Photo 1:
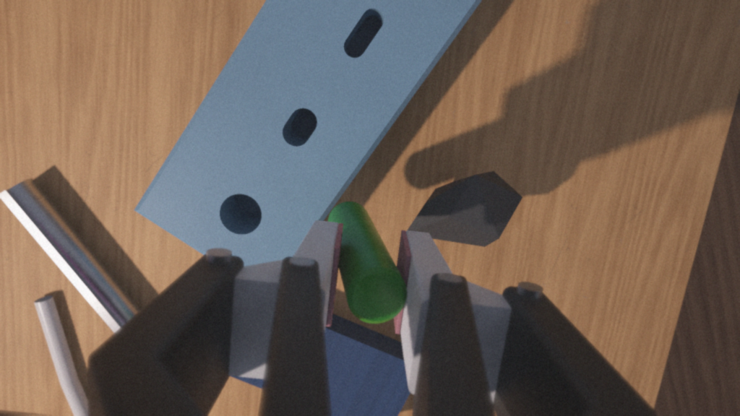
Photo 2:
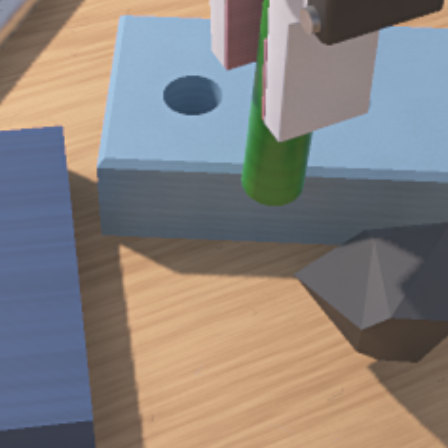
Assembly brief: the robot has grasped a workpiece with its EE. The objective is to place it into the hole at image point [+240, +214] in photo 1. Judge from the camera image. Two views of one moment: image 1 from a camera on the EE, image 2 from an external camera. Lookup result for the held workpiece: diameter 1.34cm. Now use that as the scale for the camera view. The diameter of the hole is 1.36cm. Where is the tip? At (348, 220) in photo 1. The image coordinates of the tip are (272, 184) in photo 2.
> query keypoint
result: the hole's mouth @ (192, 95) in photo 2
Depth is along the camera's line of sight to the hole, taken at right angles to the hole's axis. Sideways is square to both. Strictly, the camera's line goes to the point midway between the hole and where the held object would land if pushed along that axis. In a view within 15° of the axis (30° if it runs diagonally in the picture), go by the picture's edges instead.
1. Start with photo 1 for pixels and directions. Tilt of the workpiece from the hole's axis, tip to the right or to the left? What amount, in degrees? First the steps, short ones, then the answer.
Tip at (348, 220)
50 mm back along its center line: (371, 280)
If it were straight, that would be at (340, 277)
The difference has a component of 28.3 px to the right
At about 4.24 px/mm, that's 28.3 / 4.24 = 6.7 mm
Its rear end leans asin(6.7 / 50) = 8° that way, so its tip points to the left
=> Left, 8°
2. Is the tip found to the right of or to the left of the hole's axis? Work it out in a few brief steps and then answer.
Tip at (348, 220), hole at (240, 214)
Gap along the axis ≈ 1.8 mm
Pushed straight in, it lands at (348, 219)
Its miss has a component of 98.7 px to the right
Scale that way ≈ 3.11 px/mm
Offset = 98.7 / 3.11 = 31.7 mm
=> Right
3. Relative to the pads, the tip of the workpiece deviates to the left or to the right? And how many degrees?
Left, 8°
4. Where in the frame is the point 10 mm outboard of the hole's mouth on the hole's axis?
(233, 222)
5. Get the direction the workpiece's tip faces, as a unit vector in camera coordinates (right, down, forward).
[-0.14, -0.26, 0.96]
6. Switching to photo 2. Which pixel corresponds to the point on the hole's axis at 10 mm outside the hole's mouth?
(192, 61)
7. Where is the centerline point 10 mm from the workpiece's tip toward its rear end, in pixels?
(276, 155)
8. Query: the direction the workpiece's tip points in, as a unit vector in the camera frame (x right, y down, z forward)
[-0.09, 0.59, 0.81]
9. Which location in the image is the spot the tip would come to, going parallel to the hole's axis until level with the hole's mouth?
(272, 190)
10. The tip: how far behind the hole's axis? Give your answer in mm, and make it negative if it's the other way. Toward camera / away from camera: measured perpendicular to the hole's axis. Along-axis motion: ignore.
-30.1
